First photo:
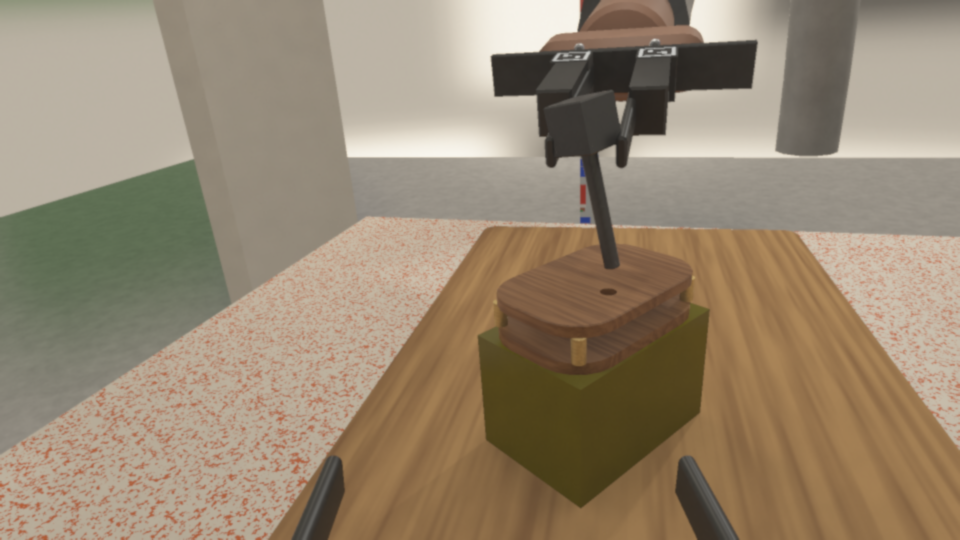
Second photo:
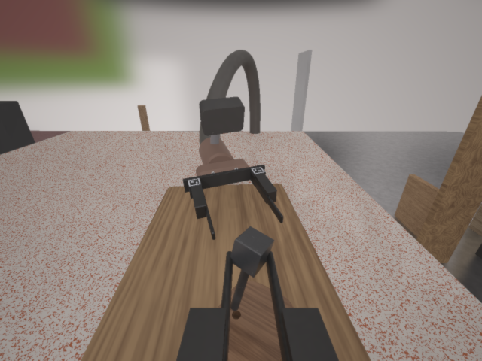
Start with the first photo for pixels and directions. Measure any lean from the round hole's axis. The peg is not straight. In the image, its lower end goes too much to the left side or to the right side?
right

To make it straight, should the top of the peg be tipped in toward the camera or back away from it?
It should be tipped 1.7 degrees in toward the camera.

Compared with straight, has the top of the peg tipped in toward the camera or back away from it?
It has tipped 1.7 degrees back away from the camera.

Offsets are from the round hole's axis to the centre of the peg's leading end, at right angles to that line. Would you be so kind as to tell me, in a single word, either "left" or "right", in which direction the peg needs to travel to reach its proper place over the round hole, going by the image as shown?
left
